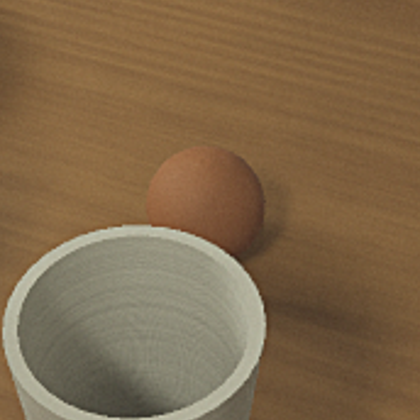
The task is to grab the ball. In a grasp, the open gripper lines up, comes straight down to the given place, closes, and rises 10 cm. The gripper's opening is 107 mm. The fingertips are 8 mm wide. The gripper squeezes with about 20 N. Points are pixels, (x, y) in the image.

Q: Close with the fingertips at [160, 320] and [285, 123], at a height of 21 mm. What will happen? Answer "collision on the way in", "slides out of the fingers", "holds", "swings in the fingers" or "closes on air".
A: holds
